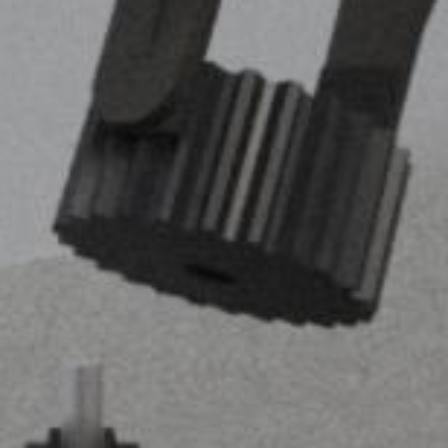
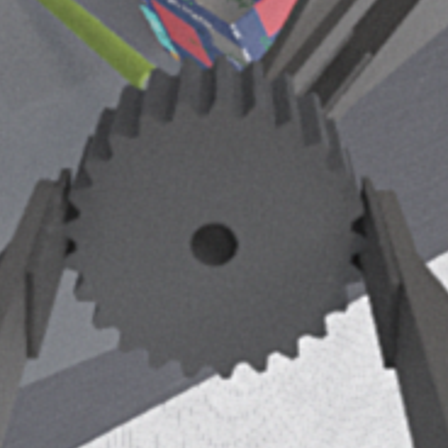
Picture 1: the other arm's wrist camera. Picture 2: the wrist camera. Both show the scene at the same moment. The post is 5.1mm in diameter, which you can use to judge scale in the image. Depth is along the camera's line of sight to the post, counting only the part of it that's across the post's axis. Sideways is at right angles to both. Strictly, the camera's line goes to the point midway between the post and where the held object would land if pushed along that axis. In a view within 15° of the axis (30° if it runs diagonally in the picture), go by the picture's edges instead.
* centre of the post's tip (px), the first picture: [81, 362]
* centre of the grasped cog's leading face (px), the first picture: [210, 274]
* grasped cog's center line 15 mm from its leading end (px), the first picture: [241, 164]
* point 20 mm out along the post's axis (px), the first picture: [81, 195]
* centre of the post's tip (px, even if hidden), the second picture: [276, 189]
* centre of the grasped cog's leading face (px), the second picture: [215, 184]
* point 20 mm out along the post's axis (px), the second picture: [338, 241]
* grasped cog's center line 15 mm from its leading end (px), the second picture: [214, 229]
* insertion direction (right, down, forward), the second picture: [-0.42, -0.24, 0.88]
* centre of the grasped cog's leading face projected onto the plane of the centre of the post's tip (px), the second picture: [190, 161]
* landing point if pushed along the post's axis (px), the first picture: [210, 350]
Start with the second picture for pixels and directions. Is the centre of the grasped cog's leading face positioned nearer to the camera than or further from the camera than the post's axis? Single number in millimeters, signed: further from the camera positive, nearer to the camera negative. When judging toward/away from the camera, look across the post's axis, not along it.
-16.6
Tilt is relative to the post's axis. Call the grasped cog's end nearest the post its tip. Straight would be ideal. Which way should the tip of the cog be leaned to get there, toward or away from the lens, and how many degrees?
Toward the lens, 18.7°
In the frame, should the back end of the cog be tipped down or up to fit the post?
up
